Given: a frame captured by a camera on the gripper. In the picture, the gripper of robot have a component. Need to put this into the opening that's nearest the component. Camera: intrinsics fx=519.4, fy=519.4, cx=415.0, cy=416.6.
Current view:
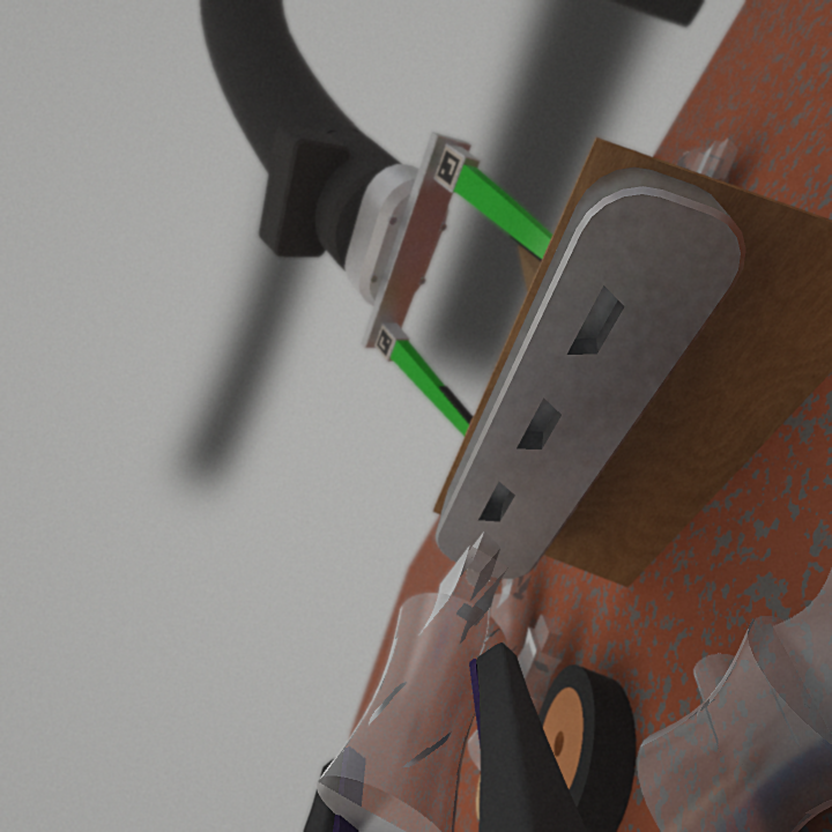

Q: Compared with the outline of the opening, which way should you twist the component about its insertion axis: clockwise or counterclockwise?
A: Twist it counterclockwise.
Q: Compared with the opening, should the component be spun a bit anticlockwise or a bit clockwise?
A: anticlockwise
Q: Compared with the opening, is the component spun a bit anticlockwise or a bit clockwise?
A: clockwise
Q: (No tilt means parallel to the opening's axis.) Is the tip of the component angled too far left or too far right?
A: Too far right
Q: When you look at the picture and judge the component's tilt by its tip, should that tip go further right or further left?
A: The tip should go further left.
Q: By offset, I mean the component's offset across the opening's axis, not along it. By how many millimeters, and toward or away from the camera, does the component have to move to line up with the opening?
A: 2 mm away from the camera.
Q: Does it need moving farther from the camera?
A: Yes.
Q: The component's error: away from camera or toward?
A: Toward the camera.
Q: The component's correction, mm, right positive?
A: 2 mm
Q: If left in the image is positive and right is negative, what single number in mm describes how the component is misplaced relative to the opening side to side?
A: +2 mm
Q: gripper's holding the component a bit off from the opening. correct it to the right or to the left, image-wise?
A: to the right
